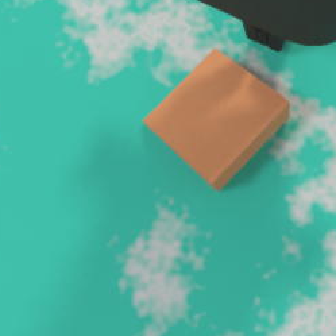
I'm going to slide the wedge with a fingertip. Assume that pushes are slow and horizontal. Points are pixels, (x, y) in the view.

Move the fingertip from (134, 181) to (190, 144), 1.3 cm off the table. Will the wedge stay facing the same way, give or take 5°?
Yes
